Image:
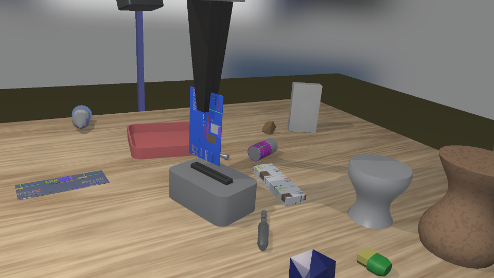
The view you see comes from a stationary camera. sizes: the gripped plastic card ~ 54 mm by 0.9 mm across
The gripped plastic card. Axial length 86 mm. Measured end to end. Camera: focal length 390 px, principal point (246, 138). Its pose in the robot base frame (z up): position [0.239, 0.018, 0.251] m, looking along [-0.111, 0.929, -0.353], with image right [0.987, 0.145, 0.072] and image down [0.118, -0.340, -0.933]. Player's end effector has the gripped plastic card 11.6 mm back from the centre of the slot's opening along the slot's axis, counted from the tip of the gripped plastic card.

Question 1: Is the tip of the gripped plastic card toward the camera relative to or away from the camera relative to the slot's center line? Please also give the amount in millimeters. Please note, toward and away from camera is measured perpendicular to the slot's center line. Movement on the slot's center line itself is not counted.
Unclear from this view: probably between 1.0 mm toward and 11.0 mm away. I'd look again from closer, or from another side.
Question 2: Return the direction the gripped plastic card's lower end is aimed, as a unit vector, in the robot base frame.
[0.00, 0.00, -1.00]
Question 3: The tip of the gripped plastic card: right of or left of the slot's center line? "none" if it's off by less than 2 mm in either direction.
Left
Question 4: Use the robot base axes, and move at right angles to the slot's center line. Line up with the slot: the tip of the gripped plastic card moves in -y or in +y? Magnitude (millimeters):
Unclear from this view: probably between 12.0 mm -y and 1.0 mm -y. A closer look or another angle would help.
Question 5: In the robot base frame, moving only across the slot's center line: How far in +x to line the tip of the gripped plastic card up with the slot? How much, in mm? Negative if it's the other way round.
10.9
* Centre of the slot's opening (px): (211, 170)
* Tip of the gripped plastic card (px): (203, 159)
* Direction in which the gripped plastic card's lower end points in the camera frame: [-0.07, 0.93, 0.35]
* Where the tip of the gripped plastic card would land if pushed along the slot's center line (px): (203, 168)
